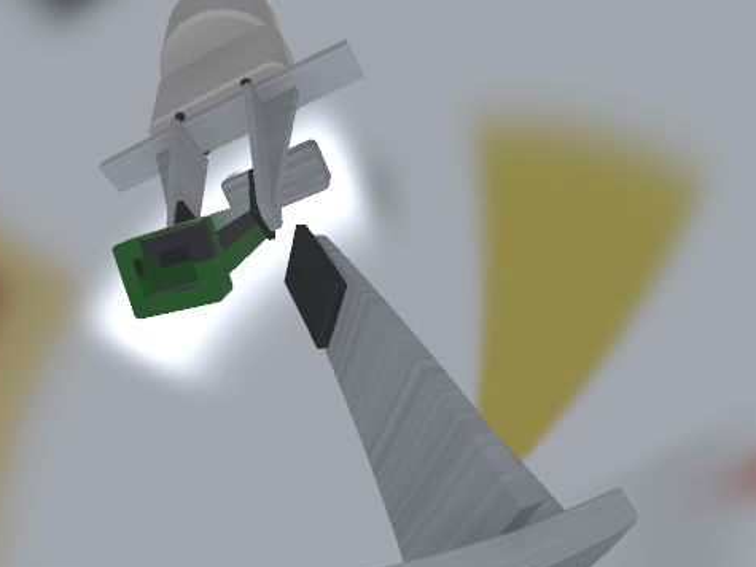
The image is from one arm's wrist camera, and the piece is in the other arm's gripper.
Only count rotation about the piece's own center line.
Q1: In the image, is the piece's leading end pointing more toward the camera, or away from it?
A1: Toward
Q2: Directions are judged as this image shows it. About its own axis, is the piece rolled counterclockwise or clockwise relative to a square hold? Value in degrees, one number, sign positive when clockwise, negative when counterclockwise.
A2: +5
